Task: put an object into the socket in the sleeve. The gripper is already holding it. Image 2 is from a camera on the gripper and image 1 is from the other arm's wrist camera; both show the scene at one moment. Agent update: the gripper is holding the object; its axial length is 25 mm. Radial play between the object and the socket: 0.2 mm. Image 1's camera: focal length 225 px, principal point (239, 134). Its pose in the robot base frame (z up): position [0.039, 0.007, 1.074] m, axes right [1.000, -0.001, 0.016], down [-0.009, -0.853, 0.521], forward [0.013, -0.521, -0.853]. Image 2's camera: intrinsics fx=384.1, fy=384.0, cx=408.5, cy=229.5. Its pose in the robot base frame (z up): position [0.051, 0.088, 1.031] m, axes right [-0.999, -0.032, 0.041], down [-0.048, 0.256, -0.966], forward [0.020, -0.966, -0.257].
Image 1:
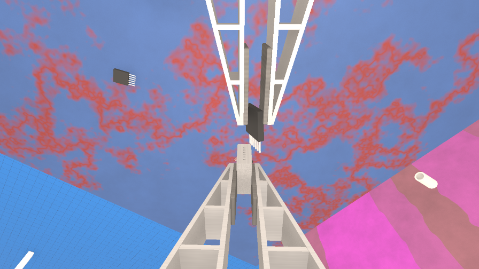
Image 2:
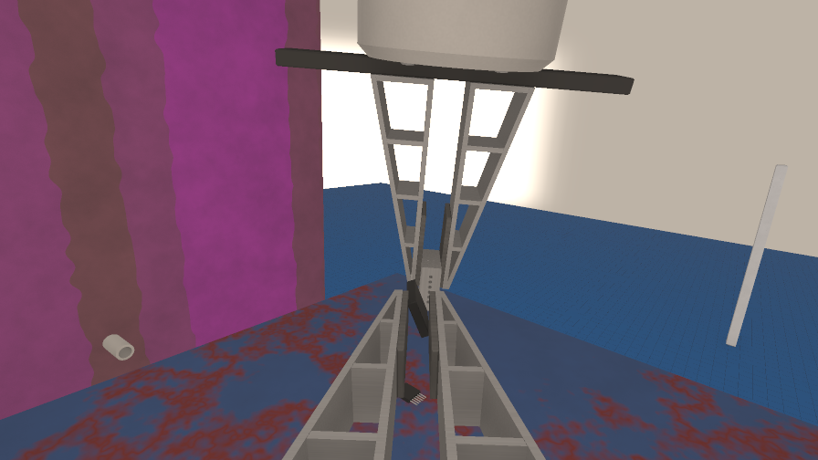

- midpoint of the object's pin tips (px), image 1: (254, 147)
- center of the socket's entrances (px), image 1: (244, 153)
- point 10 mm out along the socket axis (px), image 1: (244, 139)
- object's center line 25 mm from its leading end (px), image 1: (253, 107)
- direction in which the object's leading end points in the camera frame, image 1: [0.05, 0.90, 0.43]
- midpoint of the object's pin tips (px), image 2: (416, 287)
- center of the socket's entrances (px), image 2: (429, 289)
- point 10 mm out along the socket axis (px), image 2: (430, 300)
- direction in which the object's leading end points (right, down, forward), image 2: [-0.02, -0.36, 0.93]
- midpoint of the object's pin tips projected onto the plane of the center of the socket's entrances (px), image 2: (416, 280)
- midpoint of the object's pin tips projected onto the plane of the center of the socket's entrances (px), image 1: (254, 156)
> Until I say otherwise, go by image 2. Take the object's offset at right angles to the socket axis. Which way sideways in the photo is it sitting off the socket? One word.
left
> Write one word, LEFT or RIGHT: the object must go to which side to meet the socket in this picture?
RIGHT
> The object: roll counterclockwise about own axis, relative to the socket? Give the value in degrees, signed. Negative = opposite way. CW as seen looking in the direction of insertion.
24
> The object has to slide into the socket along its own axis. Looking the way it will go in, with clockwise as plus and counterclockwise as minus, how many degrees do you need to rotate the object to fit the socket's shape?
+24°
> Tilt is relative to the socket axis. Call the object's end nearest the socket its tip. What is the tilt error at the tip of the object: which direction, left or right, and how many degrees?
Left, 3°
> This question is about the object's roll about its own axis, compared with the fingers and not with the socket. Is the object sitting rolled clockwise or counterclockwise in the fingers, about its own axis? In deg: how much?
counterclockwise, 20°
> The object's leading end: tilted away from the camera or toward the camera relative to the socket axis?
toward
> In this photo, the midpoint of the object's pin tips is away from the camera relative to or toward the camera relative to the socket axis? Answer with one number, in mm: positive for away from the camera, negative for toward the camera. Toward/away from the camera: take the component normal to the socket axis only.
-4.5
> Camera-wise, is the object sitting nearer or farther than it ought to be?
nearer
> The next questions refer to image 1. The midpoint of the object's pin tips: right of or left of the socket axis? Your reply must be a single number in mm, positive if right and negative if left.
6.3
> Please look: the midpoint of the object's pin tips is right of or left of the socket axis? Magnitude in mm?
right, 6.3 mm
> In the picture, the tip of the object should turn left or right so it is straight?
left
